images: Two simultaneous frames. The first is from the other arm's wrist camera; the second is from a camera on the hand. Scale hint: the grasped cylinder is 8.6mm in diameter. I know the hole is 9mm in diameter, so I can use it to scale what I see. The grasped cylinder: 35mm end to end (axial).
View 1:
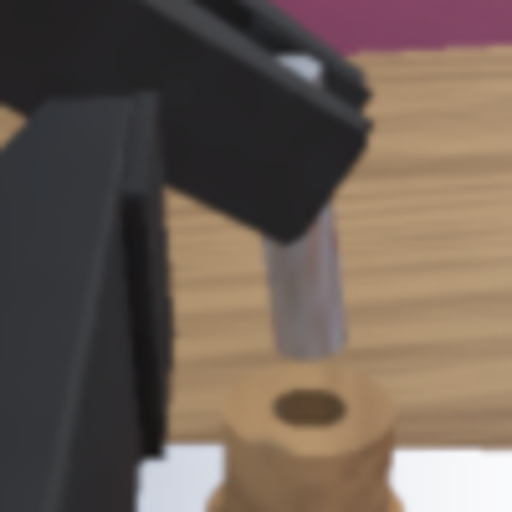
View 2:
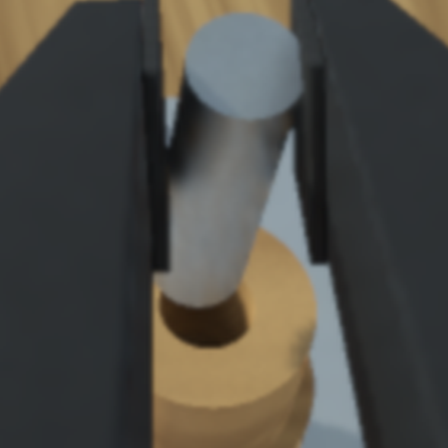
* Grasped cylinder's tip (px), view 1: (310, 341)
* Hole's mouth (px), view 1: (309, 408)
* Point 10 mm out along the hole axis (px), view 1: (311, 335)
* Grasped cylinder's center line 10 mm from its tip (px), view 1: (302, 267)
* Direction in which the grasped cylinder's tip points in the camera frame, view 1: [0.11, 0.87, 0.49]
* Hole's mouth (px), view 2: (207, 305)
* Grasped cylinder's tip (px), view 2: (197, 261)
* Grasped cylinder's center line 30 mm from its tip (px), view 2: (238, 96)
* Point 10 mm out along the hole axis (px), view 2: (217, 250)
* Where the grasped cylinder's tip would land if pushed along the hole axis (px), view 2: (189, 306)
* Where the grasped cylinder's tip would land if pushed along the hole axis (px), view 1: (309, 400)
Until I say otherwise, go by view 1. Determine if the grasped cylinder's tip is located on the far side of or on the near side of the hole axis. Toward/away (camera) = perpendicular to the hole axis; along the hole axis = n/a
Far side
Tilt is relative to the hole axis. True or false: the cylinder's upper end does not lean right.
true
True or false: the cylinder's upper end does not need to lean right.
false
